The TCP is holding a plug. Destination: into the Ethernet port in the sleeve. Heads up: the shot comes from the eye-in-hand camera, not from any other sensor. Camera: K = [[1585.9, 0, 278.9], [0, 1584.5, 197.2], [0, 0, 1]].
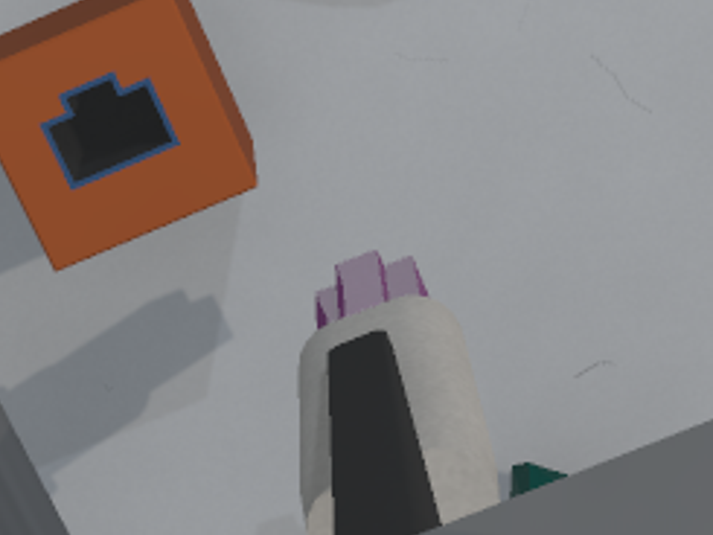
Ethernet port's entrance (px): x=110, y=134
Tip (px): x=374, y=297
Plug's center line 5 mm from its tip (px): x=376, y=315
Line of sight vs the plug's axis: 23°
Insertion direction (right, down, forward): [-0.05, -0.29, 0.96]
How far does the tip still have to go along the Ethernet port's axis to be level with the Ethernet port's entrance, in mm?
Unclear when looking along the axis: probably 0 to 8 mm. A side view would help.
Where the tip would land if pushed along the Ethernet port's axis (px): x=368, y=280
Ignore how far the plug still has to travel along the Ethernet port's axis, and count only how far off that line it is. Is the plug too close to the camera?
No.
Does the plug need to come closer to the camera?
Yes.
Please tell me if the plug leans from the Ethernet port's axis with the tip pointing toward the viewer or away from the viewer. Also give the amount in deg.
Toward, 3°
